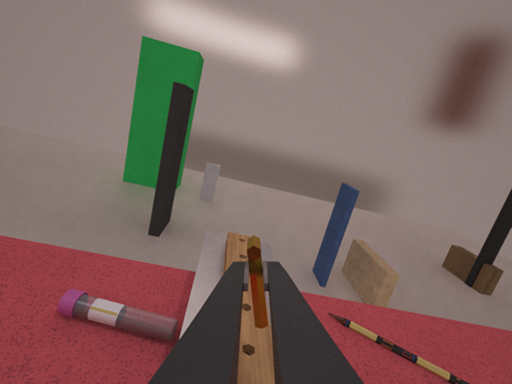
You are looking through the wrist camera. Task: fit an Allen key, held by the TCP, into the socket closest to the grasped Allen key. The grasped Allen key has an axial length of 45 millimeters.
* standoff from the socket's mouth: 21 mm
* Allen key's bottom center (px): [261, 324]
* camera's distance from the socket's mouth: 17.7 cm
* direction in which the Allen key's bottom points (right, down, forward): [0.10, 0.99, 0.12]

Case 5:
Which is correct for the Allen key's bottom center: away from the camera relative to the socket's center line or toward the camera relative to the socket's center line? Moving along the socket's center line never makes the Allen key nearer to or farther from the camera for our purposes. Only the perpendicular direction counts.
toward

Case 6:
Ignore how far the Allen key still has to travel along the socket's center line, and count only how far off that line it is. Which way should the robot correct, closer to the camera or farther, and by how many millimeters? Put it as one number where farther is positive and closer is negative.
+4 mm

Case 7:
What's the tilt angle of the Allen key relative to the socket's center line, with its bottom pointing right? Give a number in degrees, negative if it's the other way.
20.7

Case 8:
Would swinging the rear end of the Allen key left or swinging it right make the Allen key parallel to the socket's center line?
right
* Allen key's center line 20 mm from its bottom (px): [258, 289]

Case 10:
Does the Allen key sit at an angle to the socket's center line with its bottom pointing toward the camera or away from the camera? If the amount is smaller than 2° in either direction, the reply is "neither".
toward

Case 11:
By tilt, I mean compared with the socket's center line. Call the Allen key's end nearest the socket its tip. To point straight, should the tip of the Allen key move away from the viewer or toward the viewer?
away

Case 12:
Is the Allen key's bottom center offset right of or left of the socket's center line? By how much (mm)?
3 mm right

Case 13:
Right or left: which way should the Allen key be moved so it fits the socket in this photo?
left
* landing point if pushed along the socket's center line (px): [251, 356]
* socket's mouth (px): [248, 349]
